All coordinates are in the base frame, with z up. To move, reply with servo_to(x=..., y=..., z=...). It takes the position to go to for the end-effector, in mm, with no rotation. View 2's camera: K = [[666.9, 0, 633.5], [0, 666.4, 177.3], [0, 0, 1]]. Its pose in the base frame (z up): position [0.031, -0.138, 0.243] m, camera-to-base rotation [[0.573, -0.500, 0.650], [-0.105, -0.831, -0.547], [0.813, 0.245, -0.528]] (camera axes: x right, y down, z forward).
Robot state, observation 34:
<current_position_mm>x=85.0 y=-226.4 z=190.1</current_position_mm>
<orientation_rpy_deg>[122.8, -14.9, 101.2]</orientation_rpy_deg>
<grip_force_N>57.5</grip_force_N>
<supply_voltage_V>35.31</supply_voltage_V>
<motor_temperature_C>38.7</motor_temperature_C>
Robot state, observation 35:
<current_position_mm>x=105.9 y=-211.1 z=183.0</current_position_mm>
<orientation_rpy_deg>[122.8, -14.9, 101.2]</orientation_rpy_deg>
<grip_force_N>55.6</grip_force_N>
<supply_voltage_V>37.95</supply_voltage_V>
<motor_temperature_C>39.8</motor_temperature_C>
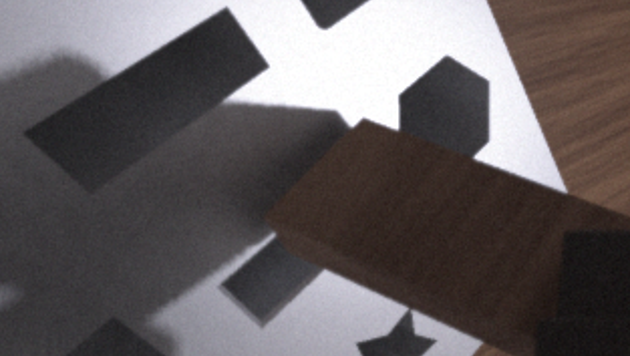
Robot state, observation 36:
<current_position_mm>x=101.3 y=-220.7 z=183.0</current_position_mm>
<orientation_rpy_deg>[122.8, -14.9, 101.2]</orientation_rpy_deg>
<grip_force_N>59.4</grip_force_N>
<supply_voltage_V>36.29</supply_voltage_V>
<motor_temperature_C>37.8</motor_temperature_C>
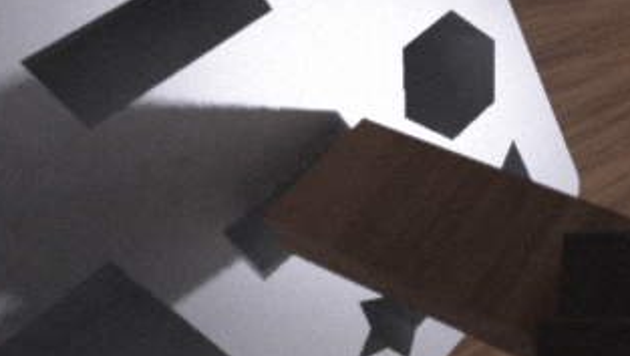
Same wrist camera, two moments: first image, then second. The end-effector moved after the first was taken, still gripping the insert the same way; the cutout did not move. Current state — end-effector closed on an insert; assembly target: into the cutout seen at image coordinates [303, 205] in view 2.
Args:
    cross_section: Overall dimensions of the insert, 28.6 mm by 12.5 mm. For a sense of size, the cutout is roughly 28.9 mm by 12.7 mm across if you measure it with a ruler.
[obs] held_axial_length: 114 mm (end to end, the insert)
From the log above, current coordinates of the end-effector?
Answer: x=101.3 y=-220.7 z=183.0
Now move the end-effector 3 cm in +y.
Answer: servo_to(x=101.3, y=-190.7, z=183.0)
